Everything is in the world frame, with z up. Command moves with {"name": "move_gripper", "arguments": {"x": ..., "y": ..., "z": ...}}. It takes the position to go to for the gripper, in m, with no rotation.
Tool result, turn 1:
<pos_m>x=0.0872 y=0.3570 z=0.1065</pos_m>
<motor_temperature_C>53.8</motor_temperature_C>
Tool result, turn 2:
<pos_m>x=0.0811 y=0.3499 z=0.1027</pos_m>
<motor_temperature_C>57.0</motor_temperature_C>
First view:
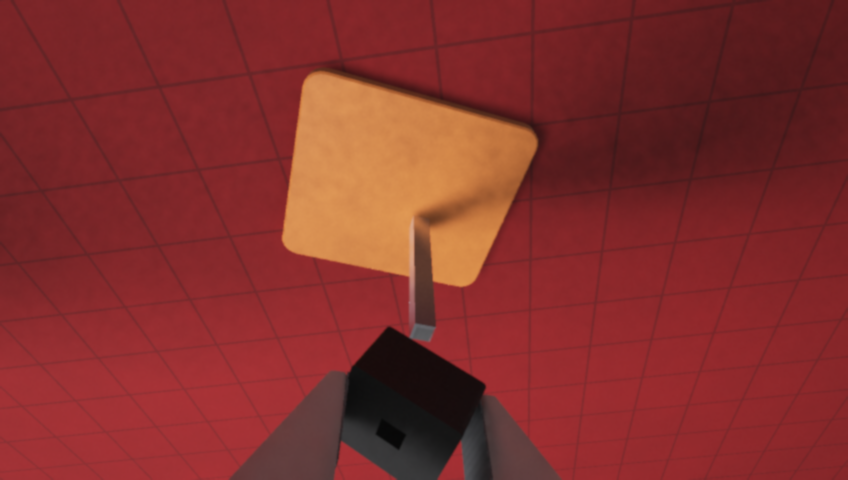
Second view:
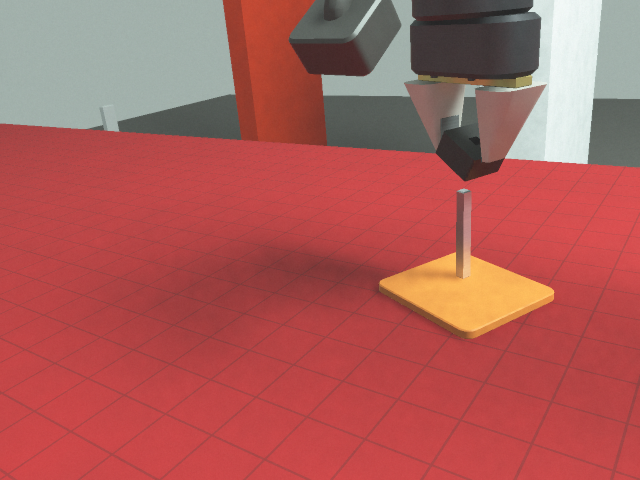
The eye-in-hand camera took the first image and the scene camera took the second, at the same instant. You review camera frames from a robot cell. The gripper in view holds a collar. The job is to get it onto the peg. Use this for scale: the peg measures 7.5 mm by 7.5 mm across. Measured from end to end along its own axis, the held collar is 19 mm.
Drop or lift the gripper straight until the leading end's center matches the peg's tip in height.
{"name": "move_gripper", "arguments": {"x": 0.0811, "y": 0.3499, "z": 0.0821}}
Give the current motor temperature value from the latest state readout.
57.0 C
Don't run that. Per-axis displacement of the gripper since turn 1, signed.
x=-0.0061 y=-0.0071 z=-0.0038
